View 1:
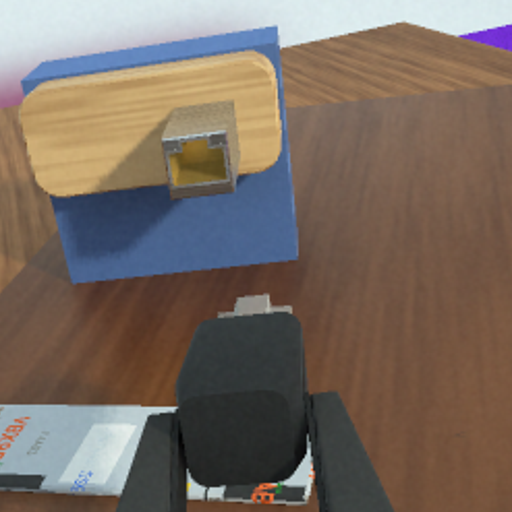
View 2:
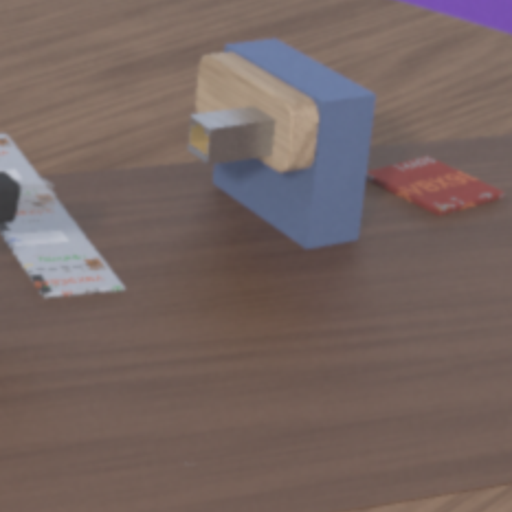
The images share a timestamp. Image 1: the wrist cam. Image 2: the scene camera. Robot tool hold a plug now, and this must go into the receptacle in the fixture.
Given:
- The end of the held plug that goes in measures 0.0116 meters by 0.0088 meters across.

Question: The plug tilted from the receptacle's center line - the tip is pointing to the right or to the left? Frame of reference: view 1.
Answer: right

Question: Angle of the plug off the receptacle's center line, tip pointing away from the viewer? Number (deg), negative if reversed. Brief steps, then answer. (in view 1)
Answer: Tip at [257, 328]
30 mm back along its center line: [244, 403]
If it were straight, that would be at [249, 434]
The difference has a component of 28.0 px toward the viewer
At about 6.34 px/mm, that's 28.0 / 6.34 = 4.4 mm
Its rear end leans asin(4.4 / 30) = 8° that way, so its tip points away from the viewer
Final answer: 8

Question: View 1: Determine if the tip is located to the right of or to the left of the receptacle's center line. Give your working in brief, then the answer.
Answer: Tip at [257, 328], receptacle at [197, 166]
Gap along the axis ≈ 69.6 mm
Pushed straight in, it lands at [268, 184]
Its miss has a component of 72.5 px to the right
Scale that way ≈ 4.4 px/mm
Offset = 72.5 / 4.4 = 16.5 mm
Final answer: right

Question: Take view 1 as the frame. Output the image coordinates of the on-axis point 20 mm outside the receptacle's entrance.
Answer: [189, 196]

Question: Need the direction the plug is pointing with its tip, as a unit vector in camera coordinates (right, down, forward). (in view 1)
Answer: [0.13, -0.42, 0.90]

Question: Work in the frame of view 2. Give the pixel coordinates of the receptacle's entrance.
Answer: [199, 139]

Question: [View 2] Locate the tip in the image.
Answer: [47, 197]

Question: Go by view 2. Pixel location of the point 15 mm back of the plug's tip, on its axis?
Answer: [9, 196]

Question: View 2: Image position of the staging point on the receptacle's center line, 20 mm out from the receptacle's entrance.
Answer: [151, 146]

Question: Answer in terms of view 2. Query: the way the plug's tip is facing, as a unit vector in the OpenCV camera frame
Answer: [0.86, 0.03, 0.52]

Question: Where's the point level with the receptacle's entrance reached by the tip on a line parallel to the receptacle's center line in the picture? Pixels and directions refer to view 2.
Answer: [219, 170]

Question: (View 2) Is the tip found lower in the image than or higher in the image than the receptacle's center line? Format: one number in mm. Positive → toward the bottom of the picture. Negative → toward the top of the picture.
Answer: 12.1

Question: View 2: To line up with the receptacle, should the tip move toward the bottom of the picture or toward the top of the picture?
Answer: up

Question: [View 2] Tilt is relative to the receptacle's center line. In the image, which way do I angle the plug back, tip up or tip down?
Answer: Tip up

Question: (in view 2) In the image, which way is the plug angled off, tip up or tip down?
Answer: Tip down
